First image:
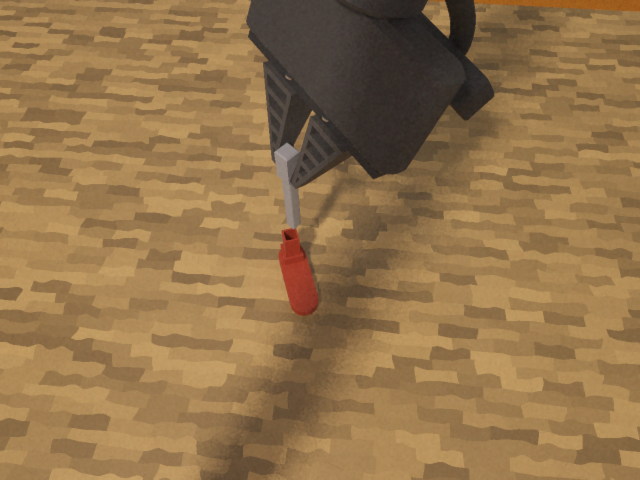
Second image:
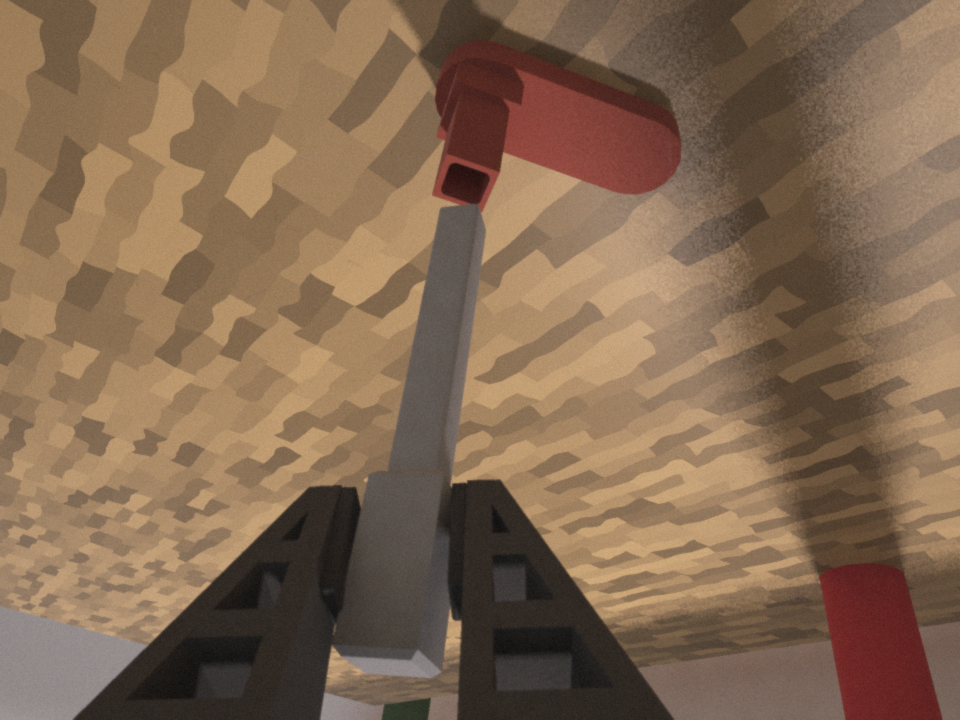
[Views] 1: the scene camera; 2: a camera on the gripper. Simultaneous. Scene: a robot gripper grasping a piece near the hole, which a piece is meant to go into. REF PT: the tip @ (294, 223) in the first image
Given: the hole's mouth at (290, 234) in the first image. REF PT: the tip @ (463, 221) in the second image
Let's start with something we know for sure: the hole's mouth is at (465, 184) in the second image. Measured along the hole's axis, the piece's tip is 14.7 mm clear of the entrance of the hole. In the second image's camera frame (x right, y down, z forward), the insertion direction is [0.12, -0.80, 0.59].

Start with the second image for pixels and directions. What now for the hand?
Twist the piece 31° clockwise, as seen from its rear end. Shift the piece 1.0 mm left and 3.3 mm away from the camera. Then slide it straight in.

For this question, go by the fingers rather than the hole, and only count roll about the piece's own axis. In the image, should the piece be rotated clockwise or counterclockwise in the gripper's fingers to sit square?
clockwise

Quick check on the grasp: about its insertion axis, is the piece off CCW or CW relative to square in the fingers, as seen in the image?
CCW

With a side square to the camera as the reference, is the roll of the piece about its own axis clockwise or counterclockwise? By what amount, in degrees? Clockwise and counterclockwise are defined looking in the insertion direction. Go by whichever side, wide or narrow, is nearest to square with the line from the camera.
counterclockwise, 21°
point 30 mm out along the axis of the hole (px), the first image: (288, 211)
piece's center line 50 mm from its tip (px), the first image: (289, 181)
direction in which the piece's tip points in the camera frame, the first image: [0.01, 0.53, 0.85]
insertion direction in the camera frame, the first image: [0.00, 0.54, 0.84]
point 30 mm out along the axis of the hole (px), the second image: (444, 290)
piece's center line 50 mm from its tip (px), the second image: (423, 451)
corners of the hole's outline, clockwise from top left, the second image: (450, 160), (492, 175), (478, 206), (439, 193)
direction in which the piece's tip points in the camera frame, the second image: [0.11, -0.81, 0.58]
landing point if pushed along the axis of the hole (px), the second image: (472, 172)
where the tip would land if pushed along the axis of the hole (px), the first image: (294, 234)

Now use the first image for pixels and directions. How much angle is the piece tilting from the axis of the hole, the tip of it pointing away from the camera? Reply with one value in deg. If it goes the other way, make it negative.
1

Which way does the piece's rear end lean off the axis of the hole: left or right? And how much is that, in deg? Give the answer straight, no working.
left, 1°
